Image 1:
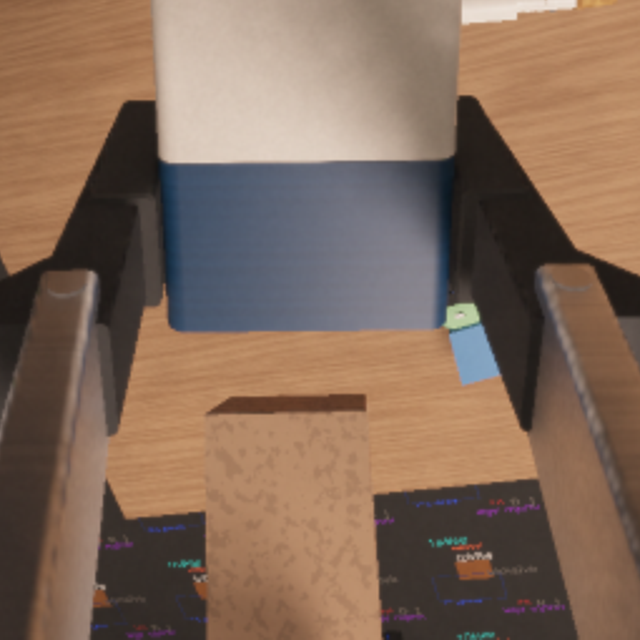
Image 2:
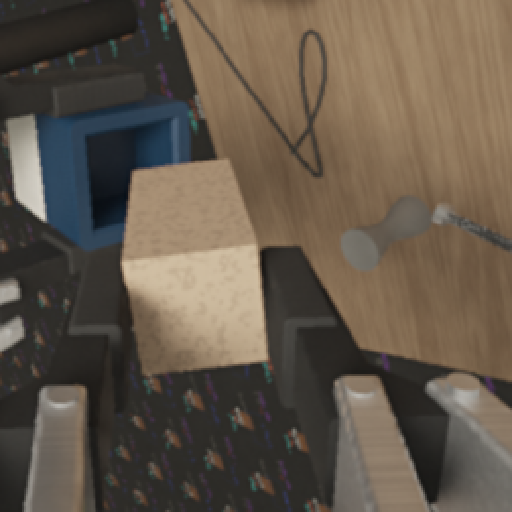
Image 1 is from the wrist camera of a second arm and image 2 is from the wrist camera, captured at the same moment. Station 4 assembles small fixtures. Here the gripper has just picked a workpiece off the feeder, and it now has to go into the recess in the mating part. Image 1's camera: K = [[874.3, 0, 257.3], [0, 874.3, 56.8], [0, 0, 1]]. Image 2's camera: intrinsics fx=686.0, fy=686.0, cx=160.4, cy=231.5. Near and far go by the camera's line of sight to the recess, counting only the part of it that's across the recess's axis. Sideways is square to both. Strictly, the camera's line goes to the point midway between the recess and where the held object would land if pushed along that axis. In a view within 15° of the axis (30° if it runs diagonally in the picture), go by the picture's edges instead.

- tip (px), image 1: (291, 402)
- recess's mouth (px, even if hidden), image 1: (301, 259)
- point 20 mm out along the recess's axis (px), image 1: (302, 357)
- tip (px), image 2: (186, 209)
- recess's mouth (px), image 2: (135, 176)
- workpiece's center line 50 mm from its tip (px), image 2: (194, 286)
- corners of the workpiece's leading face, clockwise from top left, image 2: (133, 170), (228, 158), (237, 246), (147, 257)
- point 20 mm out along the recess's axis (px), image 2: (168, 193)
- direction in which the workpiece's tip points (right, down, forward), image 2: [0.00, -0.38, 0.93]
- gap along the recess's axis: 30 mm
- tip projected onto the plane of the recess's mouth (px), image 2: (135, 182)
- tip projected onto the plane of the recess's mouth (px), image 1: (289, 259)
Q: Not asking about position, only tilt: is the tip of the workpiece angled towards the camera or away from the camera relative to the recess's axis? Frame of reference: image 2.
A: away
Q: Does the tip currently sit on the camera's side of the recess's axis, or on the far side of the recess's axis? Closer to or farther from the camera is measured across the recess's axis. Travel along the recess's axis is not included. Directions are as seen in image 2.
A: far side
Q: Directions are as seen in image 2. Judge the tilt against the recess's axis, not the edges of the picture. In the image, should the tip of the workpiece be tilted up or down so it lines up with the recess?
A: down
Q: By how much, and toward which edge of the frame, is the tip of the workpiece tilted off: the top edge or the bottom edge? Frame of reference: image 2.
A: 17° toward the top edge
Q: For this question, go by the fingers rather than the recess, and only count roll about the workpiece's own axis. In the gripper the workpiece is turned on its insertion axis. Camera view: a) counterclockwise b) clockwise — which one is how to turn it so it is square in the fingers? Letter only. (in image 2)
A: b
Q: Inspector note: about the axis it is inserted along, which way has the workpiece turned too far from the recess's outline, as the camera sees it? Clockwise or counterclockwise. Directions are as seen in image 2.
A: counterclockwise
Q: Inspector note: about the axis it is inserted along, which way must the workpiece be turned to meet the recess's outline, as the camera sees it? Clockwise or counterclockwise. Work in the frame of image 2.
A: clockwise
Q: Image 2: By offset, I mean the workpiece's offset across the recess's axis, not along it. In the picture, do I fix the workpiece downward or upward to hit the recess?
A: Fix it upward in the picture.
